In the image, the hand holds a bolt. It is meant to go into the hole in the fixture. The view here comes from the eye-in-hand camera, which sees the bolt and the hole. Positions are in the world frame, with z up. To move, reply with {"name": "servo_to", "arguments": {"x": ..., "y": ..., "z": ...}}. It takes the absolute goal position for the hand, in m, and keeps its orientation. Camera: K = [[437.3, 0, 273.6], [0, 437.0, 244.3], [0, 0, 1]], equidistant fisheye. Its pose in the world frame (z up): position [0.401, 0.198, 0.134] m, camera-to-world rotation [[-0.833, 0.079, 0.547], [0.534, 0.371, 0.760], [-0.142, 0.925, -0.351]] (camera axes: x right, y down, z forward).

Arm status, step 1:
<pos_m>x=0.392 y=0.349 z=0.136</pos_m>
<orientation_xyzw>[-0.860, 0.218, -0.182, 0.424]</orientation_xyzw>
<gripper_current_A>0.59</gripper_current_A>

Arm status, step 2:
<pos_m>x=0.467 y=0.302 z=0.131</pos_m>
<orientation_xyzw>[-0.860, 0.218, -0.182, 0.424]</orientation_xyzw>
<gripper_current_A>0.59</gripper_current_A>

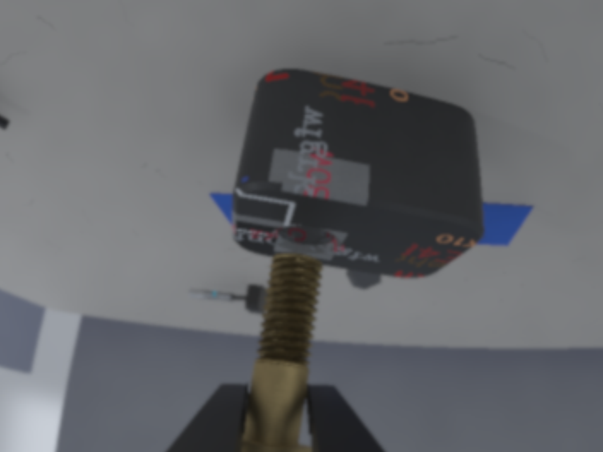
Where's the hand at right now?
x=0.467 y=0.302 z=0.131

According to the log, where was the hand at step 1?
x=0.392 y=0.349 z=0.136
